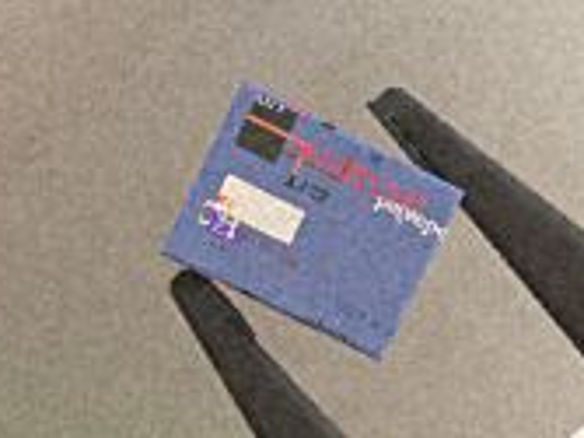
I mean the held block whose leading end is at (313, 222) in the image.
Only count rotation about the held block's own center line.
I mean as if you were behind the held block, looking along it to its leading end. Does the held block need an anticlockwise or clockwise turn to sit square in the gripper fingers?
anticlockwise
